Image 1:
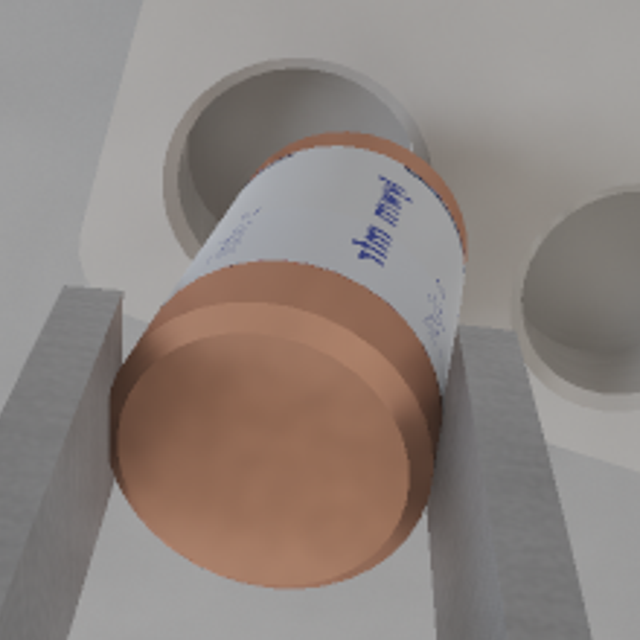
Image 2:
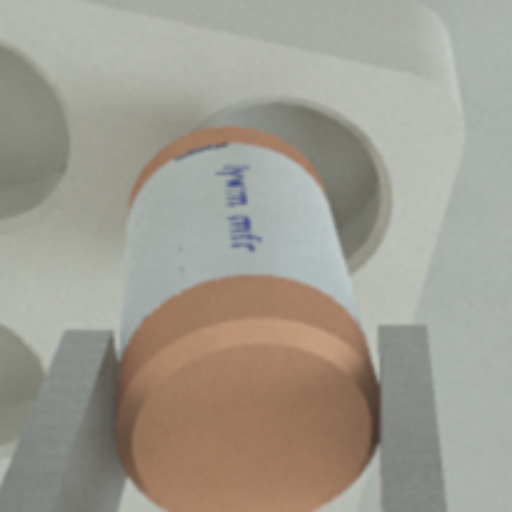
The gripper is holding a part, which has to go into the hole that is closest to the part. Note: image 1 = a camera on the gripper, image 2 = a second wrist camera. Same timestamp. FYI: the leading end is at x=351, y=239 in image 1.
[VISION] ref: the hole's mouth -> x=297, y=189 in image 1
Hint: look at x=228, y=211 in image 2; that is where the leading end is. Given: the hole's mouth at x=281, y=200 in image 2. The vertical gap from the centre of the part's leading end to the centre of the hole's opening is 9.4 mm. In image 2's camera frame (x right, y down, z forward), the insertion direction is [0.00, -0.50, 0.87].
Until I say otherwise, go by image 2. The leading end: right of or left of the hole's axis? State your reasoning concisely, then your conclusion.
Leading end at x=228, y=211, hole at x=281, y=200
Gap along the axis ≈ 9.4 mm
Pushed straight in, it lands at x=235, y=184
Its miss has a component of 48.0 px left
Scale that way ≈ 5.92 px/mm
Offset = 48.0 / 5.92 = 8.1 mm
=> Left

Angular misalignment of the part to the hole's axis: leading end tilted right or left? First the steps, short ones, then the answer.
Leading end at x=228, y=211
50 mm back along its center line: x=250, y=403
If it were straight, that would be at x=176, y=406
The difference has a component of 71.7 px right
At about 8.33 px/mm, that's 71.7 / 8.33 = 8.6 mm
Its rear end leans asin(8.6 / 50) = 10° that way, so its leading end points left
=> Left

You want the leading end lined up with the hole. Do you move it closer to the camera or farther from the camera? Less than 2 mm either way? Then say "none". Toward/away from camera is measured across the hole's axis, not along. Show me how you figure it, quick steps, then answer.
Image 2: leading end at x=228, y=211, hole at x=281, y=200
Image 1: leading end at x=351, y=239, hole at x=297, y=189
Let g be the gap along the axis, d the offset away from image 2's camera, and s the offset to the right in image 2
s ≈ -8.1 mm
In image 2 it looks 3.2 mm out along the axis: 0.47 g + 0.88 d + 0.04 s = 3.2
In image 1 it looks 6.5 mm out along the axis: 0.35 g - 0.89 d - 0.29 s = 6.5
Solving: g = 9.3 mm, d = -1.0 mm
=> none

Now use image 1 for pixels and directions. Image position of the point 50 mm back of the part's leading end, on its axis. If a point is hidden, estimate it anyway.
x=275, y=429

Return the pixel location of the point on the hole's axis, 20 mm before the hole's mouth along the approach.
x=296, y=245

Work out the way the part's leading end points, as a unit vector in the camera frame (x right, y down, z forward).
[0.26, -0.51, 0.82]

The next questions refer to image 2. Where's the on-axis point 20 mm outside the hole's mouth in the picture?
x=270, y=260

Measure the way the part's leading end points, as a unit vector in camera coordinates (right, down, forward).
[-0.18, -0.50, 0.85]

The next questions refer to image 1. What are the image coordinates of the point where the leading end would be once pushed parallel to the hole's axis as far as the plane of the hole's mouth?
x=349, y=213

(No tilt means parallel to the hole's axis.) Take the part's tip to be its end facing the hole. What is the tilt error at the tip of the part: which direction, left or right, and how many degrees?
Right, 10°

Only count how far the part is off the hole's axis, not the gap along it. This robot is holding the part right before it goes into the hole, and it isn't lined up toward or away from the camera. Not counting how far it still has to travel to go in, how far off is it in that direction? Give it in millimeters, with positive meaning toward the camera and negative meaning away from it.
-3.9 mm

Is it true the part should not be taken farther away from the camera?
Yes
